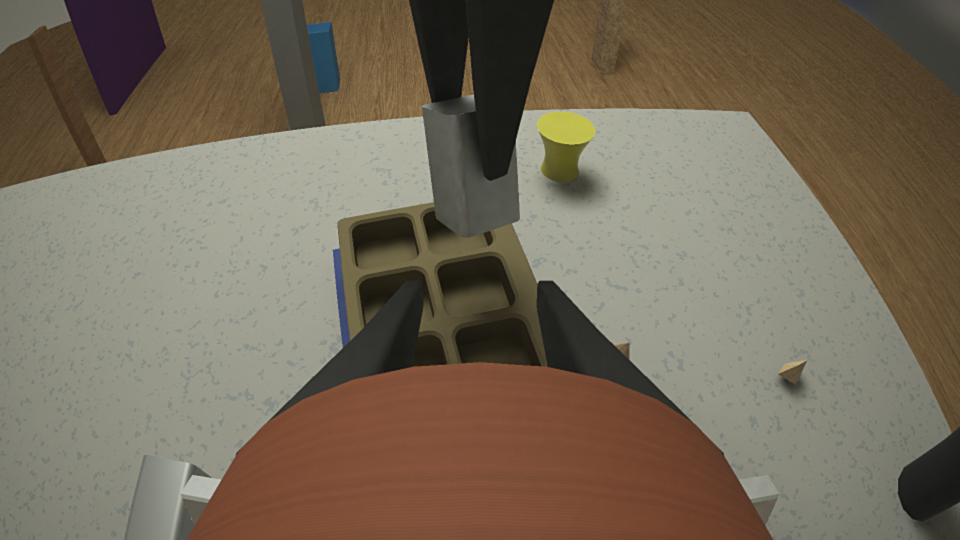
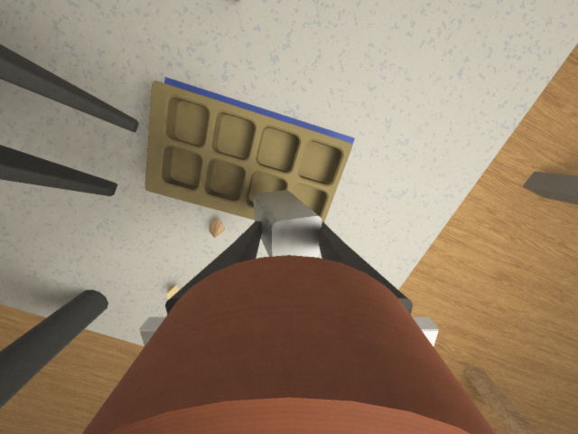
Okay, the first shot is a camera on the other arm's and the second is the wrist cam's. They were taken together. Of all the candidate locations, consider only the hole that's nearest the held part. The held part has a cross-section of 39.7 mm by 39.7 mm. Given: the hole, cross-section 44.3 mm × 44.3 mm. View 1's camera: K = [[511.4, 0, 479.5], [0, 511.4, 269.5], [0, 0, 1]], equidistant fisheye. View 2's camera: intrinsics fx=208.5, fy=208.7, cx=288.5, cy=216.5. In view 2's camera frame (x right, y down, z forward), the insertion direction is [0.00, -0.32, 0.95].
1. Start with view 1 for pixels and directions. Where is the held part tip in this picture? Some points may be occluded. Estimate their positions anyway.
(477, 217)
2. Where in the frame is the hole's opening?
(475, 283)
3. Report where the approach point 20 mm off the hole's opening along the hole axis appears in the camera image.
(475, 262)
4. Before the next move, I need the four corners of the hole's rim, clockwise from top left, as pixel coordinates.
(434, 263), (499, 251), (518, 303), (449, 317)
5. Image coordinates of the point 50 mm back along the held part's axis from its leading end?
(469, 136)
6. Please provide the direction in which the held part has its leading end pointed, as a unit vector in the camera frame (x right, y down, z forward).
[0.08, 0.86, 0.51]
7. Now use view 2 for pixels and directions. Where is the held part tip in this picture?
(272, 209)
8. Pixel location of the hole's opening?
(265, 193)
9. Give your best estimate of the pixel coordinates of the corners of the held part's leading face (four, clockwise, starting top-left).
(252, 193), (291, 189), (290, 224), (254, 229)
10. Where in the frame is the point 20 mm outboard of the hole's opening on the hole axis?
(264, 197)
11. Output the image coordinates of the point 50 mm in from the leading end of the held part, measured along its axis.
(288, 231)
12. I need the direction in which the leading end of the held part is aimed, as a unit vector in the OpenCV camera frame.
[-0.33, -0.39, 0.86]
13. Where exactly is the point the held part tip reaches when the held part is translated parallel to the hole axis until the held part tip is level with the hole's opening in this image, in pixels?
(275, 199)
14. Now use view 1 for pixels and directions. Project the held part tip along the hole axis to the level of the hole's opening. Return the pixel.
(476, 266)
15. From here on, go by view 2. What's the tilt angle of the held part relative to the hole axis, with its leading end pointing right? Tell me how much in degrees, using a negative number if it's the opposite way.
-20
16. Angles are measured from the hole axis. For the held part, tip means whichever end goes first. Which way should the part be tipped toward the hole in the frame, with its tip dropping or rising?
dropping
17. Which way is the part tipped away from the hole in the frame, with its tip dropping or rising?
rising
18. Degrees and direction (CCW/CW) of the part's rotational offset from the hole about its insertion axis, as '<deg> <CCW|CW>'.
16 CCW
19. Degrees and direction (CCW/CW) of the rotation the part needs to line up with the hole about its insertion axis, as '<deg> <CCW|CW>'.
16 CW
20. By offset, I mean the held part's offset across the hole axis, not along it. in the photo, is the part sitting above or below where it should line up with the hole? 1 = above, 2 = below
2
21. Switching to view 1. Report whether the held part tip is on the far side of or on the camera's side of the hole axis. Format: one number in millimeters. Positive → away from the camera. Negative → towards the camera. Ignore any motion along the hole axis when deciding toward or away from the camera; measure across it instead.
14
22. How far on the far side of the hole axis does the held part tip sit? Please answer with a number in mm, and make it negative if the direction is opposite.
14
